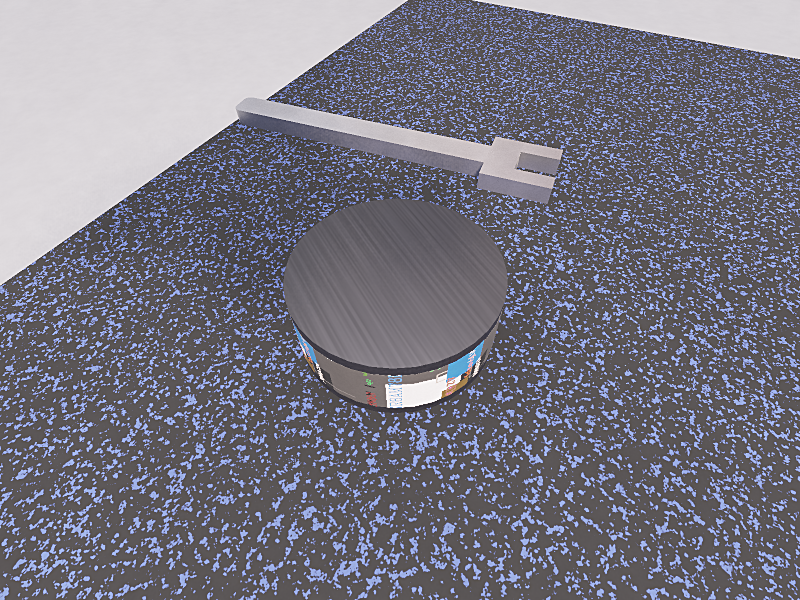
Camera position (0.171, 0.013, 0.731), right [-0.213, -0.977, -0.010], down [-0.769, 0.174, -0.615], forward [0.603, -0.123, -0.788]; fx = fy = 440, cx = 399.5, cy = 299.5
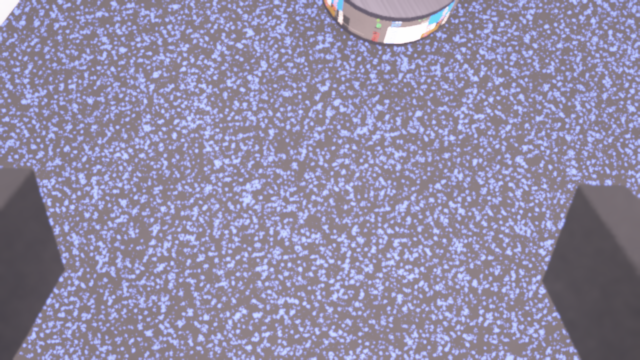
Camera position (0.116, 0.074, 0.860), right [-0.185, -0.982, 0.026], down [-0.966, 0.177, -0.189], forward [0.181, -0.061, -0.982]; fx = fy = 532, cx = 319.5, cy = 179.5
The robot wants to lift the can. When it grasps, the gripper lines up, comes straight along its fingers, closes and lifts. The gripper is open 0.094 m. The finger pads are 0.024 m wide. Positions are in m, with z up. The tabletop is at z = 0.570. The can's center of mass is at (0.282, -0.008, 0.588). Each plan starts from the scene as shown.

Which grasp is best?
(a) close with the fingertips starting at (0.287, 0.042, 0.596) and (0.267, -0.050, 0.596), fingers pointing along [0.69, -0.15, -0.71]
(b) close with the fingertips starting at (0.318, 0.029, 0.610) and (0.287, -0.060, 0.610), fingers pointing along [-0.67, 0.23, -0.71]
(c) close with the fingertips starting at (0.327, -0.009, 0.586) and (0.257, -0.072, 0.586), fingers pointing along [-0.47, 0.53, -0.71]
(a)

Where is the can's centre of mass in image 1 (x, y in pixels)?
(396, 298)
